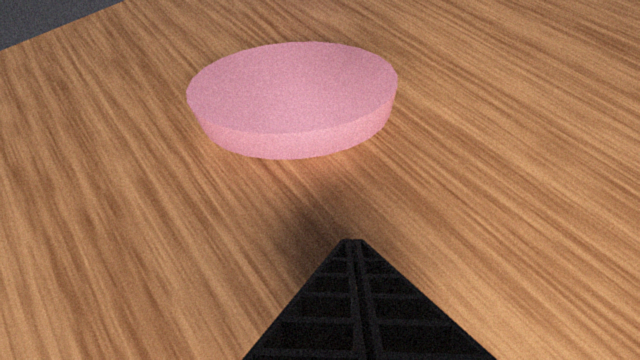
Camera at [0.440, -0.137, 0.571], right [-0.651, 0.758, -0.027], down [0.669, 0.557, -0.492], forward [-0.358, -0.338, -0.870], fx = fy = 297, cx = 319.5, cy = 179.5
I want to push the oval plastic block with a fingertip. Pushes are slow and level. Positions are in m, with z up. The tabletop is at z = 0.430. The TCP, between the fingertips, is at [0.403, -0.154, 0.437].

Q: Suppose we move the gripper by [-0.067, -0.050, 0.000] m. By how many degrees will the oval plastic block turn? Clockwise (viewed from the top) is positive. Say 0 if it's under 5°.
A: -20
